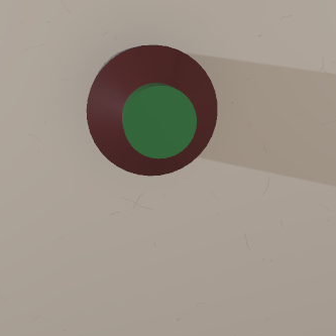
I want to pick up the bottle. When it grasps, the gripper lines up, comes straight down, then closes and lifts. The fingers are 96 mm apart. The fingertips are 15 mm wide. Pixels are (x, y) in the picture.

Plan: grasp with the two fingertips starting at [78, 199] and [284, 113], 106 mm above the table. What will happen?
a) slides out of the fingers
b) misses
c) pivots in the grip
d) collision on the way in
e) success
a
